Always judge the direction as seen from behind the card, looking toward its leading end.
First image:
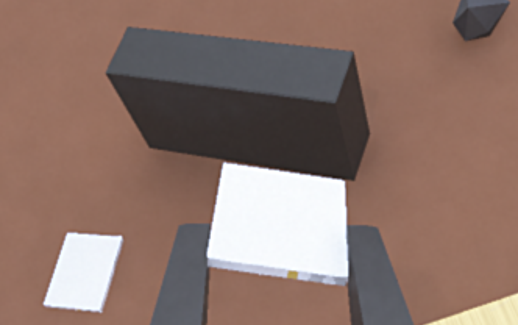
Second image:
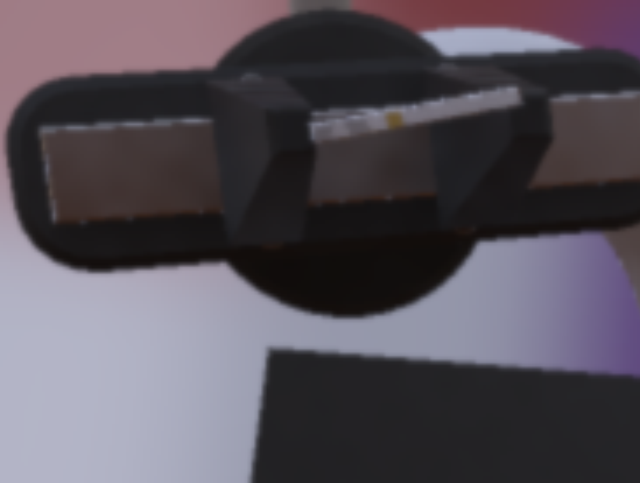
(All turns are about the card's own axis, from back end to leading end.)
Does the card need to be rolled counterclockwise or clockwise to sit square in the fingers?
Counterclockwise
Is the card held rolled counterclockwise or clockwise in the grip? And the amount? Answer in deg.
7° clockwise
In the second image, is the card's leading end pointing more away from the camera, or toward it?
Toward
